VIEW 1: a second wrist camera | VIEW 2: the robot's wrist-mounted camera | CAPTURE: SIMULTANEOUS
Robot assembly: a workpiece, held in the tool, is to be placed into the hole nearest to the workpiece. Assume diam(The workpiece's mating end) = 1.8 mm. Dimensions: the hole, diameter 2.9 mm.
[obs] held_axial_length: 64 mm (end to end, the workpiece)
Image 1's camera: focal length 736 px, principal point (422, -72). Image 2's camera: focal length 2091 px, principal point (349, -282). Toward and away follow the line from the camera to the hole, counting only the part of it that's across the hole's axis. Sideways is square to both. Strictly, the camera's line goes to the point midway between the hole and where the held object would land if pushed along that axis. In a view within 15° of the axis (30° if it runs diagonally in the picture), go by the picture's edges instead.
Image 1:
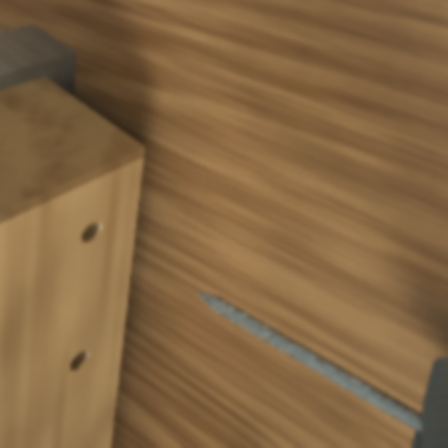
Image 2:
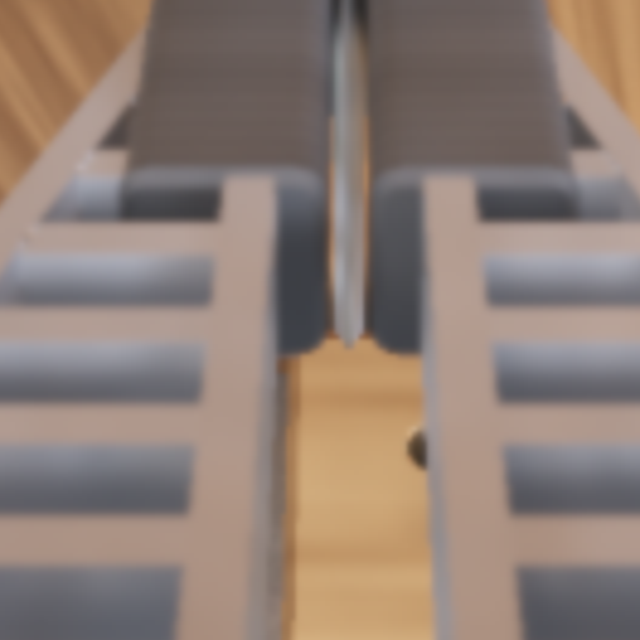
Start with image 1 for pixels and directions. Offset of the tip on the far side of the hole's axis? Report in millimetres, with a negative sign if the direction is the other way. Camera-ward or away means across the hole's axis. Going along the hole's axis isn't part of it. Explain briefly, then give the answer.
Image 1: tip at (198, 292), hole at (91, 232)
Image 2: tip at (349, 347), hole at (427, 446)
Let g be the gap along the axis, d the offset away from image 1's camera, and s the offset downward in image 1
s ≈ -2.5 mm
In image 1 it looks 15.7 mm out along the axis: 0.79 g + 0.61 d + 0.01 s = 15.7
In image 2 it looks -5.5 mm across the axis (right is positive): 0.74 d + 0.68 s = -5.5
Solving: g = 23.9 mm, d = -5.1 mm
Answer: -5.1

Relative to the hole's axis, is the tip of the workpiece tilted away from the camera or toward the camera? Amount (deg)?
toward, 5°

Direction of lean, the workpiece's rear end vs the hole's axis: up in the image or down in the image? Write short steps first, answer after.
Tip at (198, 292)
30 mm back along its center line: (399, 410)
If it were straight, that would be at (379, 438)
The difference has a component of 34.9 px up in the image
At about 10.07 px/mm, that's 34.9 / 10.07 = 3.5 mm
Its rear end leans asin(3.5 / 30) = 7° that way, so its tip points down in the image
Answer: up

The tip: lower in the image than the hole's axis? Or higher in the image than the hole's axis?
higher

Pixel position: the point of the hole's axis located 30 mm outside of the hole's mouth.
(232, 348)

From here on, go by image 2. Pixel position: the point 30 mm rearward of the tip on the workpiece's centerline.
(349, 75)

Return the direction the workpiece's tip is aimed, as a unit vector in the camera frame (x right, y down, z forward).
[0.00, 0.70, 0.71]

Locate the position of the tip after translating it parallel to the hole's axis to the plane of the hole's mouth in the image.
(349, 461)

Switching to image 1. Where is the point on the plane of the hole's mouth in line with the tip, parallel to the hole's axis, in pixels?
(87, 204)

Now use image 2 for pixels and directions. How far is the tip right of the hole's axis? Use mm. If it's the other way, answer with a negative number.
-5.6

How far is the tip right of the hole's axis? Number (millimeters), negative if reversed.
-5.6
